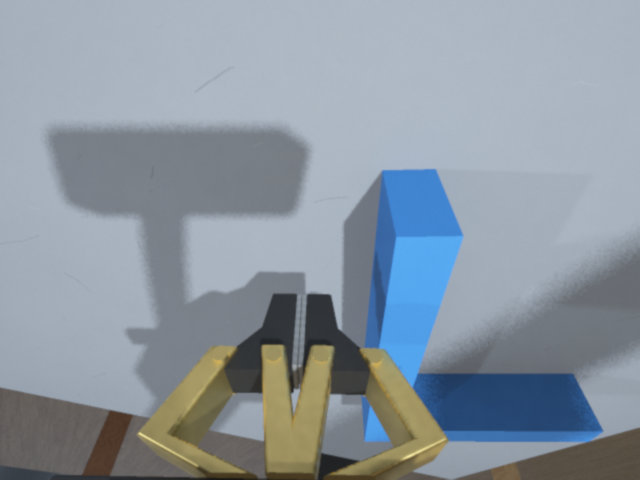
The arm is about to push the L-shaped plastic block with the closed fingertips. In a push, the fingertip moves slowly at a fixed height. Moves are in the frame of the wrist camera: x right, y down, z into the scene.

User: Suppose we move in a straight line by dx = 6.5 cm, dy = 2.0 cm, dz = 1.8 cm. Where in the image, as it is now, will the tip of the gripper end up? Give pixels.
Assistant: [467, 349]

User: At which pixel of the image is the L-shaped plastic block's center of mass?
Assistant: [434, 372]

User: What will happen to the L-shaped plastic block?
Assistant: It slides, and turns clockwise by about 25° (seen from above).
